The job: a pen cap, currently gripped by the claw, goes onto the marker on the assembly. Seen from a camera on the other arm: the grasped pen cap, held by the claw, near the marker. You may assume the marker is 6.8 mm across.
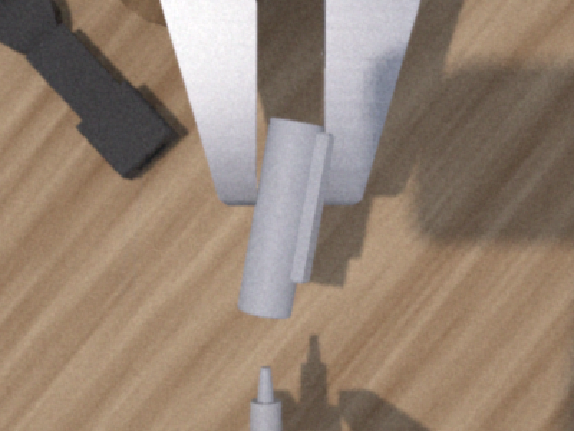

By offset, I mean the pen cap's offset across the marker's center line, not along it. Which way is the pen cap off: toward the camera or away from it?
Toward the camera, 7 mm.
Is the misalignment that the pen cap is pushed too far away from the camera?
No
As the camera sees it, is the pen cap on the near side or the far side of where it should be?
the near side
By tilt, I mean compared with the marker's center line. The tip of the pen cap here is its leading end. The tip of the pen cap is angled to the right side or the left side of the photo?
It is angled to the left side.
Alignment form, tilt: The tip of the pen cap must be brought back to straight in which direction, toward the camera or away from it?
The tip must be brought back 3° toward the camera.
